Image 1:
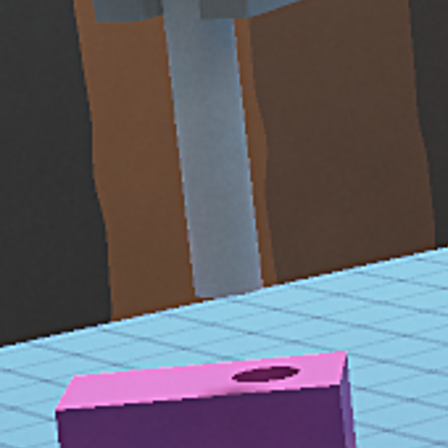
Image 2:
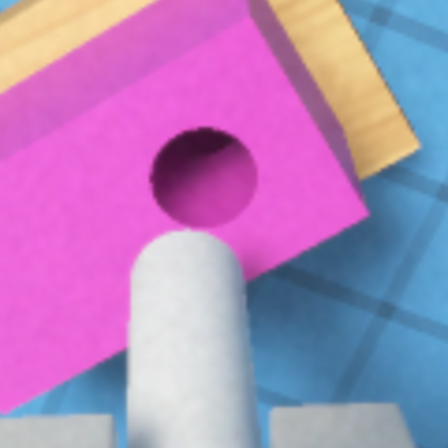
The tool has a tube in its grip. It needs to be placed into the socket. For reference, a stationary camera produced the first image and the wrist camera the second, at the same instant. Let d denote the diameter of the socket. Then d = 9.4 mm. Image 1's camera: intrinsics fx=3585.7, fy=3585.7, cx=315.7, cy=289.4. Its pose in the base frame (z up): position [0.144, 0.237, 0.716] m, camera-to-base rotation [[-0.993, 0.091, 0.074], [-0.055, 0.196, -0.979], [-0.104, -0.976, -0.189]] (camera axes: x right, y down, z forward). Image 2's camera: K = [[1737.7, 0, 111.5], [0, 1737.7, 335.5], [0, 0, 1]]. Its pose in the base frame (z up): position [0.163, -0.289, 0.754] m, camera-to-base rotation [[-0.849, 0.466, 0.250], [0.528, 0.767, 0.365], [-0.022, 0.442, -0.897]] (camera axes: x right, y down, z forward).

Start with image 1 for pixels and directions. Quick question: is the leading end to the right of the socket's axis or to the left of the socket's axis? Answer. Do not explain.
Left

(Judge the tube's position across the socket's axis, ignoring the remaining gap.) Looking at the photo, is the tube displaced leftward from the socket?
Yes

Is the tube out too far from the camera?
No

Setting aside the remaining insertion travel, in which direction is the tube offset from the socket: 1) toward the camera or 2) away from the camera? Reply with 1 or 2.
1

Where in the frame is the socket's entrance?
(266, 374)

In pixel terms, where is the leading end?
(228, 290)

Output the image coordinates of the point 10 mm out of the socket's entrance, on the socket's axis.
(258, 303)

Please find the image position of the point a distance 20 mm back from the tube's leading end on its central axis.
(212, 145)

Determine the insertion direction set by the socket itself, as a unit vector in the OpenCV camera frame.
[0.10, 0.98, 0.19]

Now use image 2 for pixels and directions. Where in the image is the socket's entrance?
(203, 178)

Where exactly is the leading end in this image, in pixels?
(187, 282)

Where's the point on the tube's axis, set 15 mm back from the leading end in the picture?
(190, 366)

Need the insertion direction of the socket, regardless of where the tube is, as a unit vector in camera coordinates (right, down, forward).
[0.02, -0.44, 0.90]

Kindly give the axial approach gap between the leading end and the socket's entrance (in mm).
12.6

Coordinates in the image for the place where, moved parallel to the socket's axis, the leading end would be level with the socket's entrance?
(184, 222)

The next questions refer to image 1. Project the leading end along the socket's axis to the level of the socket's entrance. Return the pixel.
(238, 381)

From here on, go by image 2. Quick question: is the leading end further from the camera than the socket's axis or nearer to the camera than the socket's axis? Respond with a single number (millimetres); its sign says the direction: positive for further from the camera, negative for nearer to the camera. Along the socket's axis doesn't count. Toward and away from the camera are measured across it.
4.0

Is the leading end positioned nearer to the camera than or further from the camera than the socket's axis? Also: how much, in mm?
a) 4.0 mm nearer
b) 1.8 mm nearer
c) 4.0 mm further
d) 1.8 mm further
c
